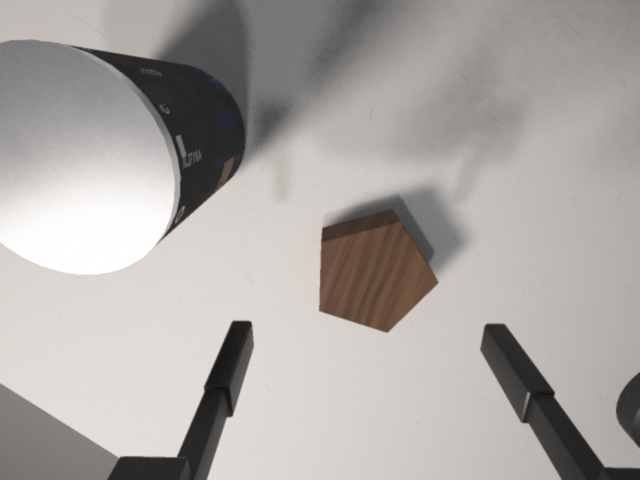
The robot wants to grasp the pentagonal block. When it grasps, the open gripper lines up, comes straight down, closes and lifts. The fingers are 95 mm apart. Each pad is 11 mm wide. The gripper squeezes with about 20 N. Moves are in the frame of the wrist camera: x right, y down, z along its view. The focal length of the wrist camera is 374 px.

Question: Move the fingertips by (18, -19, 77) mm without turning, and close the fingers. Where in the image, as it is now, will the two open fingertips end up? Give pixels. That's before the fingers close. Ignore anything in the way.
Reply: (303, 273) and (457, 274)

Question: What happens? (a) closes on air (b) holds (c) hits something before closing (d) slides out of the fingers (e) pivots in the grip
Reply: b
